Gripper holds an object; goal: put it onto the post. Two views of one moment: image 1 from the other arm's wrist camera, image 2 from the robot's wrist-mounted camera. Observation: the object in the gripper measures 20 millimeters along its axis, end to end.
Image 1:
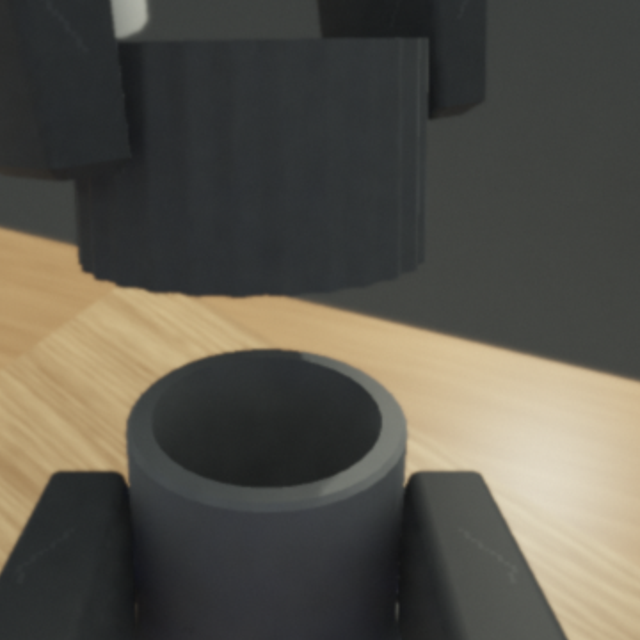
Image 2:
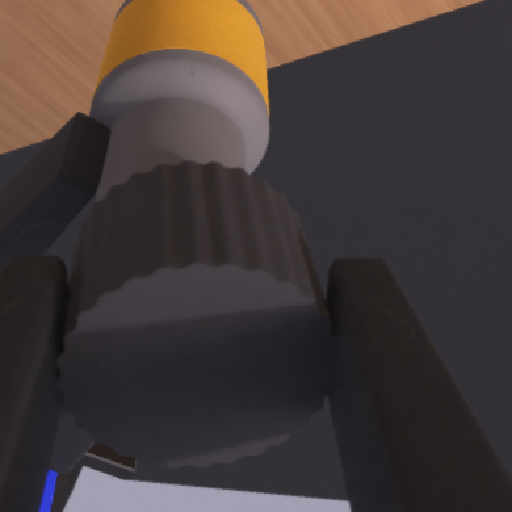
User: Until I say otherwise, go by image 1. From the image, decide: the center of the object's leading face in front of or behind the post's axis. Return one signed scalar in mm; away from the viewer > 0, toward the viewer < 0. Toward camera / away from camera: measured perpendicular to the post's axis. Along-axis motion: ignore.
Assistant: 9.2

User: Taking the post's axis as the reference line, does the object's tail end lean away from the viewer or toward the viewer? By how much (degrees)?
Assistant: 12° away

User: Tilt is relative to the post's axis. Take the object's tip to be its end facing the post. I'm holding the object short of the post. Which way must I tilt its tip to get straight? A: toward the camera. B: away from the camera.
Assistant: B

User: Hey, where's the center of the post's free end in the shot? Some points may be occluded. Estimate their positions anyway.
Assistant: (266, 415)

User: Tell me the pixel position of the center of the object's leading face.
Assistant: (252, 254)

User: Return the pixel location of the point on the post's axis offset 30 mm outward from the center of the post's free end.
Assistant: (266, 87)

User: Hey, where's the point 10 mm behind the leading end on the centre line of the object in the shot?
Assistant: (250, 148)

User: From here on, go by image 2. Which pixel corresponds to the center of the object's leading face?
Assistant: (190, 259)

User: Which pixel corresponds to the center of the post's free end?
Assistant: (168, 234)

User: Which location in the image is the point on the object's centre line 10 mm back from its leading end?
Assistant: (195, 311)

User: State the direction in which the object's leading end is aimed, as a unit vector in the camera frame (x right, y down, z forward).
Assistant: [-0.08, -0.43, 0.90]

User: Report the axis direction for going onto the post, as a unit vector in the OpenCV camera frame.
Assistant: [0.03, -0.59, 0.81]

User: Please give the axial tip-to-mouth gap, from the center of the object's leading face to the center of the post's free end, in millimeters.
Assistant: 11.7

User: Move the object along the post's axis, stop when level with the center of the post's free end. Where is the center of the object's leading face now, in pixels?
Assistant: (194, 198)

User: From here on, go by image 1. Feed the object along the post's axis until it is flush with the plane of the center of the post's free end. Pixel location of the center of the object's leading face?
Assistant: (253, 362)

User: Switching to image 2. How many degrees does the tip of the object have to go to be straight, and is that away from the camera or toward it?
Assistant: 11°, toward the camera
